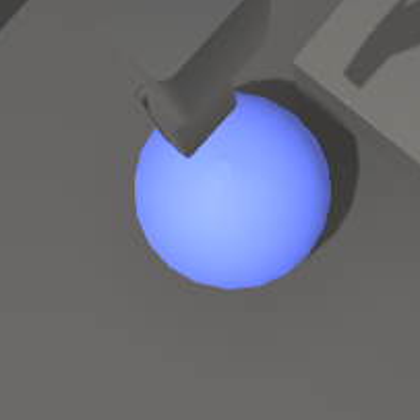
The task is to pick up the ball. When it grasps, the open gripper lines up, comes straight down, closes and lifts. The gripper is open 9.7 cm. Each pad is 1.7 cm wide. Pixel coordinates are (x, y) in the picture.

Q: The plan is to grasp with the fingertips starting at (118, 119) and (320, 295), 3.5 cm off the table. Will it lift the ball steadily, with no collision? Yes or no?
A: Yes
